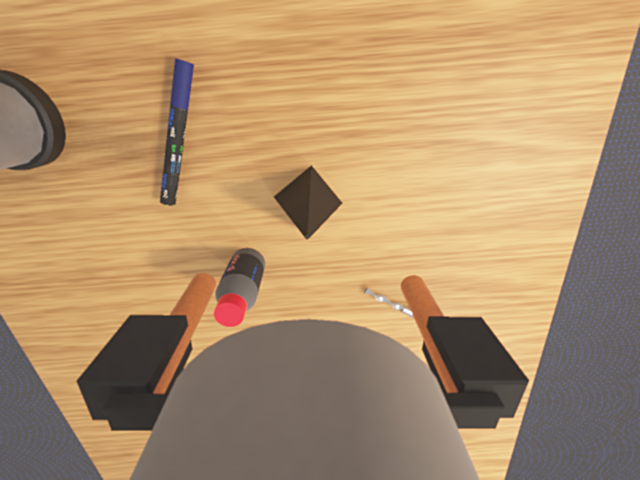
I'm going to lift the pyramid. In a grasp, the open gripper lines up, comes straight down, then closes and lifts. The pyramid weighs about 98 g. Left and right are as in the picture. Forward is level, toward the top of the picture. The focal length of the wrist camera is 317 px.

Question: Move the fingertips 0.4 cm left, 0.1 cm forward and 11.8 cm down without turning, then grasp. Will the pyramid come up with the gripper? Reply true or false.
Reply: false
